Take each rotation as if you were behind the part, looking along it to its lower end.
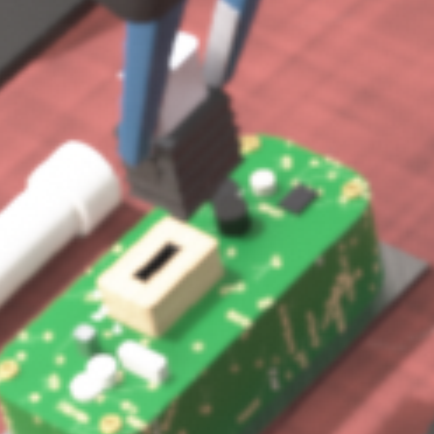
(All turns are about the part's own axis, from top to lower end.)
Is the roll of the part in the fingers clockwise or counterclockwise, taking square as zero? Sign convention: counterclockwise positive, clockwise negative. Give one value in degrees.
+2
